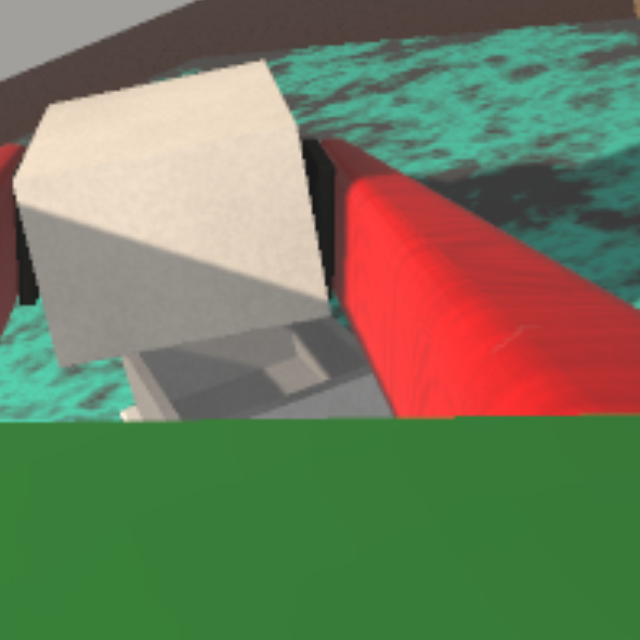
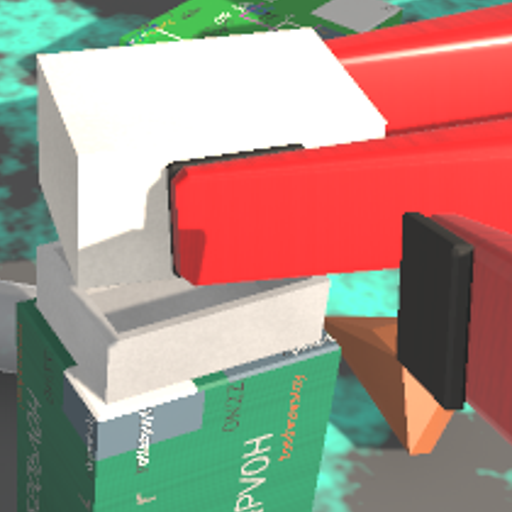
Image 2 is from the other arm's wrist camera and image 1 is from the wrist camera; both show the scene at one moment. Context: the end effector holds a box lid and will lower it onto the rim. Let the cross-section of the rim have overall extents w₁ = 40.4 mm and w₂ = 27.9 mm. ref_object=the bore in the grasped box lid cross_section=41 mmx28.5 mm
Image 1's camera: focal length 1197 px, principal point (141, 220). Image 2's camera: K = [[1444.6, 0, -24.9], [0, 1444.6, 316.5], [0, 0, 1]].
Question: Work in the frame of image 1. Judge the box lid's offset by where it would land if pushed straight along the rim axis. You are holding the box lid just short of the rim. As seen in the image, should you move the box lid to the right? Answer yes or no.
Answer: Yes
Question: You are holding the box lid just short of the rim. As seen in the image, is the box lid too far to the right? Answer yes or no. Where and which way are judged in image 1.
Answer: No
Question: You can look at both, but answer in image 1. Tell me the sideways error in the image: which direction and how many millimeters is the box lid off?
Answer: Left, 3.8 mm
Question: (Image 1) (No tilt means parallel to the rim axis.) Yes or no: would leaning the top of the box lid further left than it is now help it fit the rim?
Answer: yes
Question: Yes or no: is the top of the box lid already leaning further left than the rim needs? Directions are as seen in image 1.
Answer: no
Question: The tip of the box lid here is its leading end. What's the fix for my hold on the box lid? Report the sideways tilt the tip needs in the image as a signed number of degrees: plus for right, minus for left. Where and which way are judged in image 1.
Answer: 4°
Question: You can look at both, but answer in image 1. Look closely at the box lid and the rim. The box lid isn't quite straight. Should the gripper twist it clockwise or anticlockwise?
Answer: anticlockwise
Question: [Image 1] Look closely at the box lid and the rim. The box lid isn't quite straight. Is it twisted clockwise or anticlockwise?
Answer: clockwise
